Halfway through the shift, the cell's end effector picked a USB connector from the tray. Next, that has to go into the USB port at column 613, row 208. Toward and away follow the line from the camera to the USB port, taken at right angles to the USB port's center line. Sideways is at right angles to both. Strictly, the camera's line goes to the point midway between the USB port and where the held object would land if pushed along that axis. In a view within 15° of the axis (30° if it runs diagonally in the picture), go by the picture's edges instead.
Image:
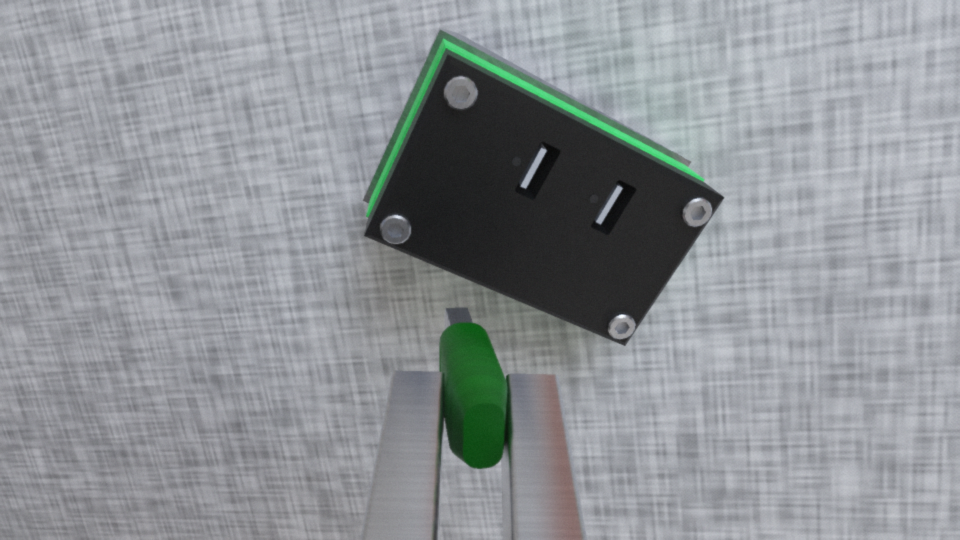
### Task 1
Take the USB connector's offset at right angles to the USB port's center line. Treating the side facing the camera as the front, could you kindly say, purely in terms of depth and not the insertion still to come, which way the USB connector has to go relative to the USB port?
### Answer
Toward the front

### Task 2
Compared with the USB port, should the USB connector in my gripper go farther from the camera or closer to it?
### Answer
It should go closer to the camera.

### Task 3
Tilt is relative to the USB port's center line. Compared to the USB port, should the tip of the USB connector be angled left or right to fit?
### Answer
Right.

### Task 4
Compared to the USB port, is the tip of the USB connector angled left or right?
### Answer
Left.

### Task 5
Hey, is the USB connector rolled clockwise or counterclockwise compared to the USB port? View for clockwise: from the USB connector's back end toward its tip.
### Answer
Counterclockwise

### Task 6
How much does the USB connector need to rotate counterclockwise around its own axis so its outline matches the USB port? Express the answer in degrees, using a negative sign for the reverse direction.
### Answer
-25

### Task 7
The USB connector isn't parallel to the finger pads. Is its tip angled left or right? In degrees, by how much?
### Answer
7° left

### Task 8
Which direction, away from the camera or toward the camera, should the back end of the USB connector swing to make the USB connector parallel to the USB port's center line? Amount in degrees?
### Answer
5° away

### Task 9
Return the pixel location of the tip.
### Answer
x=455, y=335

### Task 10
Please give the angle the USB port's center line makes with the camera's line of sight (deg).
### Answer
25

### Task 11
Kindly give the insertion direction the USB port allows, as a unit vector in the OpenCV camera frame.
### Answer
[-0.08, -0.42, 0.91]

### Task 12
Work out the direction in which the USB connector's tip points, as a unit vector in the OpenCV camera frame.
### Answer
[-0.15, -0.30, 0.94]

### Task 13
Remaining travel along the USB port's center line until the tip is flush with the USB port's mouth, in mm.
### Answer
27 mm

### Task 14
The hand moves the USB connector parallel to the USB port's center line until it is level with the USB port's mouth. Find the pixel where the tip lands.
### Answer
x=450, y=277

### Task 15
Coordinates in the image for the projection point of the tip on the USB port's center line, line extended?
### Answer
x=651, y=254
